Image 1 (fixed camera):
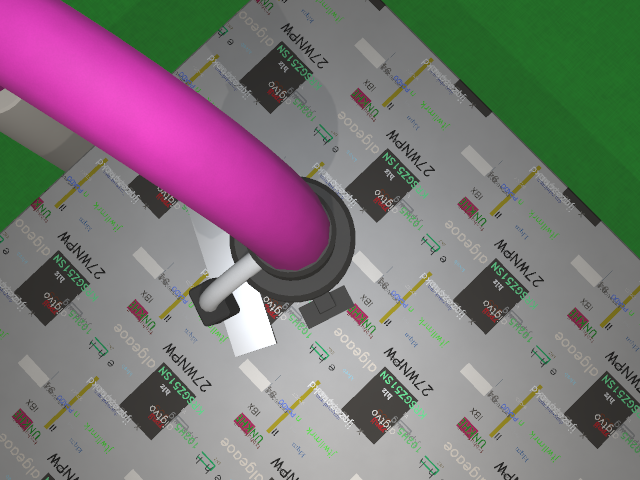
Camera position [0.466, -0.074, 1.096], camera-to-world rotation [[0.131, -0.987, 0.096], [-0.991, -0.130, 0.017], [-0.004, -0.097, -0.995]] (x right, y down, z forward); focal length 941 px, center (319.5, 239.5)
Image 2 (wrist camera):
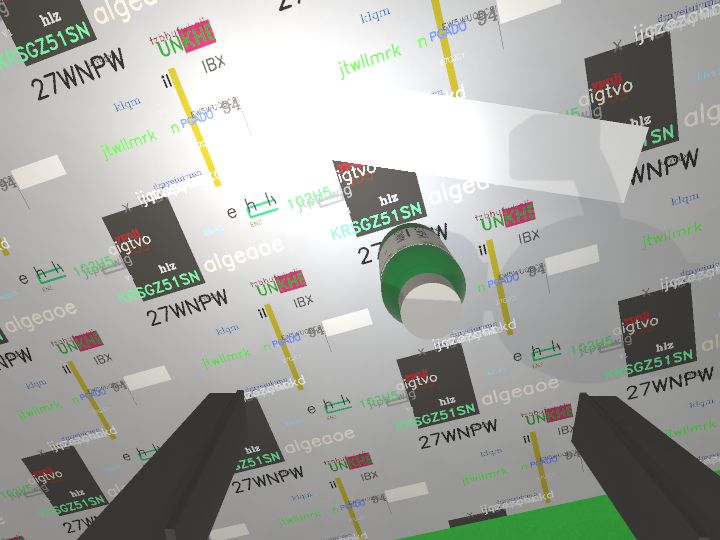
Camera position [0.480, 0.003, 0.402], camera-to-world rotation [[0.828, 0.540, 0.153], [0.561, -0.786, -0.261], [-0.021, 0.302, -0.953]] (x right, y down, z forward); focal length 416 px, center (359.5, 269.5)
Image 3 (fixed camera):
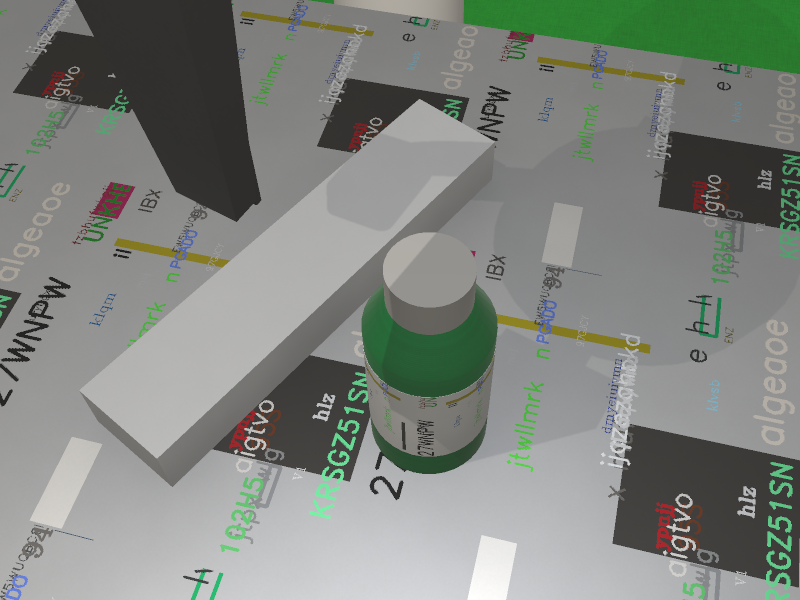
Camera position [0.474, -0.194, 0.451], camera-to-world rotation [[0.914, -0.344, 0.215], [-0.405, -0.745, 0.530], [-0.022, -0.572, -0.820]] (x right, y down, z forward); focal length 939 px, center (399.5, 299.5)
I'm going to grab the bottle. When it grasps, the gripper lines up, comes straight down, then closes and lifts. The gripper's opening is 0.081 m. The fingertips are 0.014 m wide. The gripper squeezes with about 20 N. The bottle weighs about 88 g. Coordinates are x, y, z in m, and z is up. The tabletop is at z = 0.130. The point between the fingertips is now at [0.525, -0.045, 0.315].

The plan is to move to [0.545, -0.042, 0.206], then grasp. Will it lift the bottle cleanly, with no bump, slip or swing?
Yes

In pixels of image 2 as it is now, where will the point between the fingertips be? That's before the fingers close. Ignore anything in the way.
[424, 294]

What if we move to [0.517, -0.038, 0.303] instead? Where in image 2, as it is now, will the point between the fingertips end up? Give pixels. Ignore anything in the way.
[397, 355]

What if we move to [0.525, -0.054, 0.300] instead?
[386, 406]

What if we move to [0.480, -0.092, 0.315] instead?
[161, 456]

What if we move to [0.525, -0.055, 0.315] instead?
[386, 441]

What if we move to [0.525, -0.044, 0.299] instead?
[405, 379]

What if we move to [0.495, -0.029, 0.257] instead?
[352, 243]

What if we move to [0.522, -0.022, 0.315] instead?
[456, 340]

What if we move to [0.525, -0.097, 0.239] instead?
[325, 390]
